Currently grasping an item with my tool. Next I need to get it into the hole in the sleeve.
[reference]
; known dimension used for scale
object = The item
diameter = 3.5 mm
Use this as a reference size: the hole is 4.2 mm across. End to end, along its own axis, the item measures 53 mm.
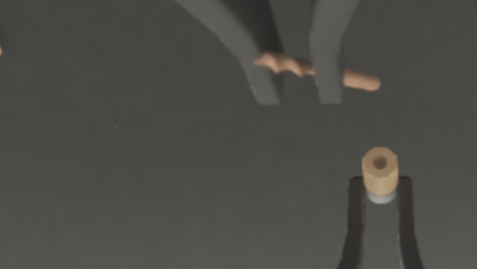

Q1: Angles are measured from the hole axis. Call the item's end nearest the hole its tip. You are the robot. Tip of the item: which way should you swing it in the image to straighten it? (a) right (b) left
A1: b

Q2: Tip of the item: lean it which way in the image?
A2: Left

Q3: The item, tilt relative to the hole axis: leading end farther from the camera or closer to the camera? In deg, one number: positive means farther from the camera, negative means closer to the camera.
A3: +22

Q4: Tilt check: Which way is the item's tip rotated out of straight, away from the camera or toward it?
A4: The tip is rotated 22° away from the camera.

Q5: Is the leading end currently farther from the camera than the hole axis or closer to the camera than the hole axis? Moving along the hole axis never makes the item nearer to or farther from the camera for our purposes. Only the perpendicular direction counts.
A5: Farther

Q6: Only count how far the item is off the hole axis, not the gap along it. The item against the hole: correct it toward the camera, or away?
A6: toward the camera

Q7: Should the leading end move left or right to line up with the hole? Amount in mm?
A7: 0.6 mm right

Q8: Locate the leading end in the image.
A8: (373, 83)

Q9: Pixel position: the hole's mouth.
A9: (380, 162)

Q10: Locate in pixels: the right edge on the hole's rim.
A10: (387, 162)

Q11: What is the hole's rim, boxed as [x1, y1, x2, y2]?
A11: [372, 155, 387, 169]

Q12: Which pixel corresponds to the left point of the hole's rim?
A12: (372, 162)

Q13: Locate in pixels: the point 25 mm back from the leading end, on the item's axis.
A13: (331, 74)

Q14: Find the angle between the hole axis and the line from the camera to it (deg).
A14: 21

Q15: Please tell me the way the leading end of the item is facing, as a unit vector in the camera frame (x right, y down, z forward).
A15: [0.33, 0.02, 0.94]

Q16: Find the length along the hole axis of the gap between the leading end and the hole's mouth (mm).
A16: 28.2

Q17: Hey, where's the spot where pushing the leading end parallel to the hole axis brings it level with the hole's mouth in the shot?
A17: (376, 129)

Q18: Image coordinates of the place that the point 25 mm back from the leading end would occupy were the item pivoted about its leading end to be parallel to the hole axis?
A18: (370, 27)
